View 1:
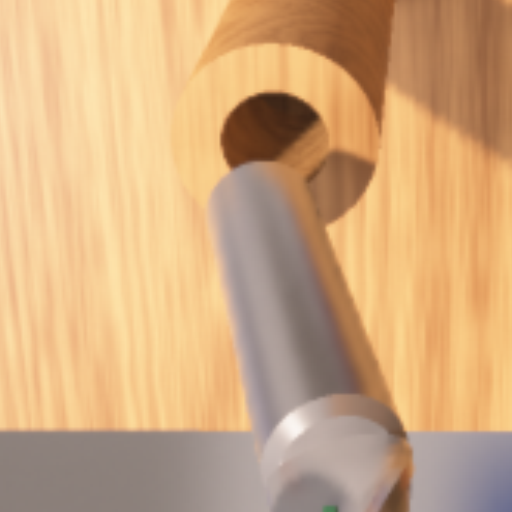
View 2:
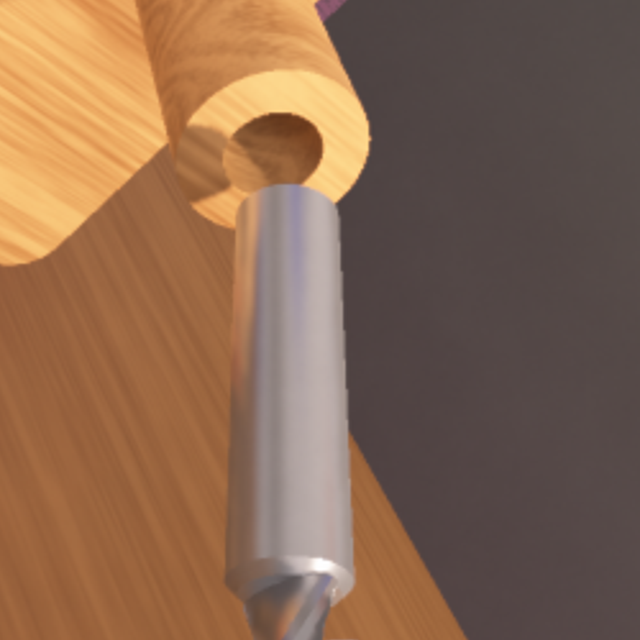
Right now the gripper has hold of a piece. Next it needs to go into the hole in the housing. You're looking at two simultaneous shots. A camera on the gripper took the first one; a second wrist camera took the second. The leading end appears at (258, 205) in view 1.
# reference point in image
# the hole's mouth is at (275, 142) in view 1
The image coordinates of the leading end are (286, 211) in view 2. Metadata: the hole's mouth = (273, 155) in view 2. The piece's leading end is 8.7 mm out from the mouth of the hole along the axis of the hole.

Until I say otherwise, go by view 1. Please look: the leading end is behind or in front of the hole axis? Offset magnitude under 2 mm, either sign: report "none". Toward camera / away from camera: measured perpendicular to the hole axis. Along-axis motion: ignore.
none

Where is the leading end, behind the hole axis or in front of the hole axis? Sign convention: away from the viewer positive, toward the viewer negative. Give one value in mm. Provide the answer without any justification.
1.4

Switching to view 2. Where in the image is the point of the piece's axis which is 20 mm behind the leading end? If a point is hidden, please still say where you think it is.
(288, 437)

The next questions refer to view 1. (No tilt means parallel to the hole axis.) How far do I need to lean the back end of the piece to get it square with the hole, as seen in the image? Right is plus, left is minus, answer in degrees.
-15°

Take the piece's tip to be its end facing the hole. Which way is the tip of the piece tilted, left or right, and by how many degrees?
Left, 15 degrees

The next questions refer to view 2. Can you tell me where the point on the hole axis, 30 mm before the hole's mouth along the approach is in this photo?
(369, 430)

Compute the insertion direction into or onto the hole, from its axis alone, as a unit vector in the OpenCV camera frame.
[-0.18, -0.68, 0.71]

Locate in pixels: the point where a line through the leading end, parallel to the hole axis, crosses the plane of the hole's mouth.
(264, 145)

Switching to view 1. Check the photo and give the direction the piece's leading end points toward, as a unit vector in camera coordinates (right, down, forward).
[-0.25, -0.31, 0.92]

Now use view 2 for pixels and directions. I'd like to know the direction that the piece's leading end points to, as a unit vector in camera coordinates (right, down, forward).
[0.03, -0.80, 0.61]

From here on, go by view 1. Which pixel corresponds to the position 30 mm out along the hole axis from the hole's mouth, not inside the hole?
(214, 343)

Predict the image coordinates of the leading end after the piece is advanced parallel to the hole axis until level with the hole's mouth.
(272, 158)

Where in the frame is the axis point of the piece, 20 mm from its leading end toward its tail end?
(303, 354)

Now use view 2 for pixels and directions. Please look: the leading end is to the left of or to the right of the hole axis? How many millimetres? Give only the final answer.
left, 0.4 mm

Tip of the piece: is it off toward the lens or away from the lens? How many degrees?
Toward the lens, 6°

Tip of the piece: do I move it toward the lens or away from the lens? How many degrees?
Away from the lens, 6°
